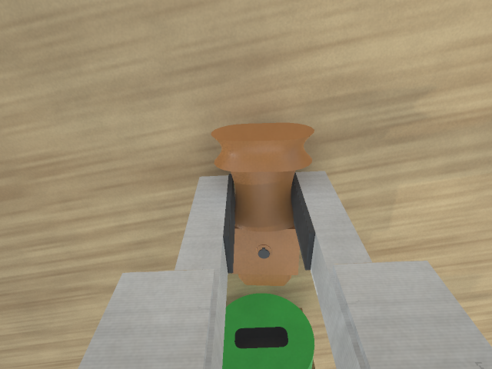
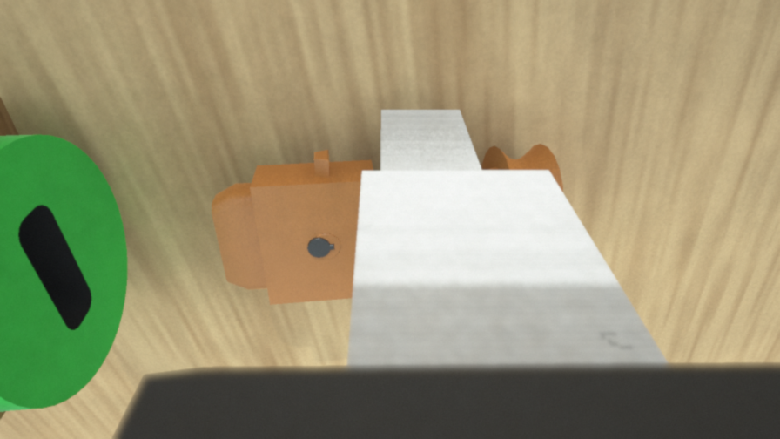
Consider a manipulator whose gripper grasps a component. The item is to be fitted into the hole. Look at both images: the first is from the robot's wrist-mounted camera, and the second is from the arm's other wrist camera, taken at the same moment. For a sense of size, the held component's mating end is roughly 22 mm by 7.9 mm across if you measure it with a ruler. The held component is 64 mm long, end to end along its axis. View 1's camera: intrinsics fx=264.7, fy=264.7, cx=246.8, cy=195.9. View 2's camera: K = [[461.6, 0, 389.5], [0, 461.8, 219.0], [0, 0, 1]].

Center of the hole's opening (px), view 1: x=261, y=337
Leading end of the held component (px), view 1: x=264, y=279
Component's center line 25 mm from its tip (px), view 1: x=263, y=232
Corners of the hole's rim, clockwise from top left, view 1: x=235, y=328, x=286, y=326, x=289, y=346, x=234, y=348
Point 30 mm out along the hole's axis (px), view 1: x=259, y=290
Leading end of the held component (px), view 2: x=222, y=239
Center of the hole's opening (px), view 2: x=59, y=270
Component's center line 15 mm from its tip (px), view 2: x=299, y=234
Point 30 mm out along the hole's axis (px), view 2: x=237, y=260
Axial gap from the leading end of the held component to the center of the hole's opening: 25.0 mm
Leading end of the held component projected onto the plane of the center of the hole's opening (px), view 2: x=90, y=246
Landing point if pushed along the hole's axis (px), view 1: x=265, y=316

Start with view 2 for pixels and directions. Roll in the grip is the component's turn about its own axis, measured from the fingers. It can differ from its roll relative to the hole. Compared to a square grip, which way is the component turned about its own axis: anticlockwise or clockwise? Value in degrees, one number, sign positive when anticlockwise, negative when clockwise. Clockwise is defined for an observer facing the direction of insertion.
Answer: -4.9

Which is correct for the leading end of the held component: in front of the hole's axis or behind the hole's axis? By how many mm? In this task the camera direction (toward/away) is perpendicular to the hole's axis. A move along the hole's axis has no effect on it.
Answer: Behind, 9.6 mm

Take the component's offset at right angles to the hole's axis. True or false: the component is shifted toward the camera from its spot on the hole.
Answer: False

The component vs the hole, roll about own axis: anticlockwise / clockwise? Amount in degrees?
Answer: Clockwise, 4.9 degrees

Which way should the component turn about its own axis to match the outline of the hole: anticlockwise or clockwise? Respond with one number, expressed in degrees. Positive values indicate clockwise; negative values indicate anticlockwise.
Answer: -4.9

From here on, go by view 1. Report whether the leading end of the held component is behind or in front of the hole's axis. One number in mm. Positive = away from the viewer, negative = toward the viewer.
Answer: +10.1

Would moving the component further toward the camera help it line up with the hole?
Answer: Yes
